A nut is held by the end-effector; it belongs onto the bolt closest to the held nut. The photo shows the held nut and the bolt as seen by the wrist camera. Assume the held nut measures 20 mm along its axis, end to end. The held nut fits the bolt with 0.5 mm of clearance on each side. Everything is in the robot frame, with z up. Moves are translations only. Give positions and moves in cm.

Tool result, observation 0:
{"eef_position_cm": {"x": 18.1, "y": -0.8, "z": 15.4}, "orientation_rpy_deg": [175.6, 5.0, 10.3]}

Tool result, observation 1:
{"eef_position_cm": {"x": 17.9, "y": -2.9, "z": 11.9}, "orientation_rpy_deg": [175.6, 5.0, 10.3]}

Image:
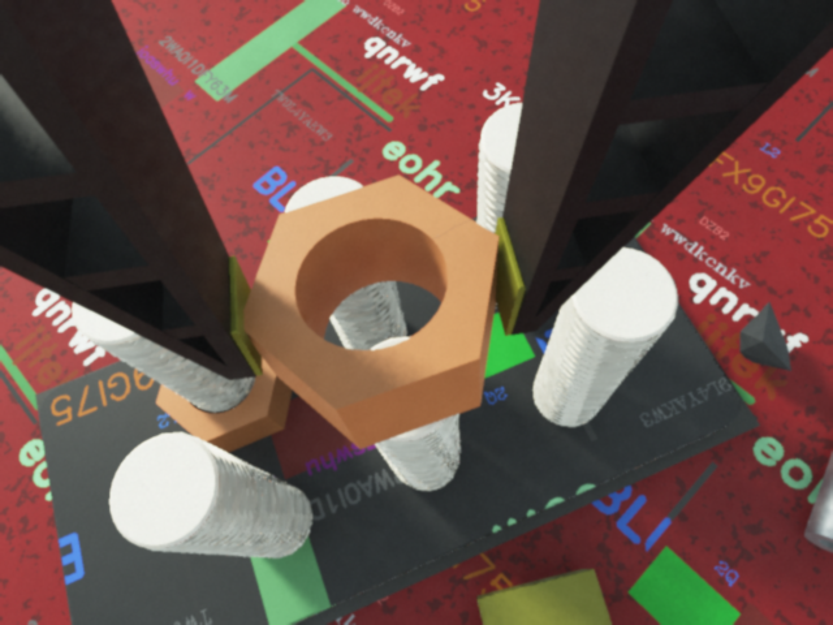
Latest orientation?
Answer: [175.6, 5.0, 10.3]
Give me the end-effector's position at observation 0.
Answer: {"x": 18.1, "y": -0.8, "z": 15.4}
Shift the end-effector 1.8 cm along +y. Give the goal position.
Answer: {"x": 17.9, "y": -1.1, "z": 11.9}
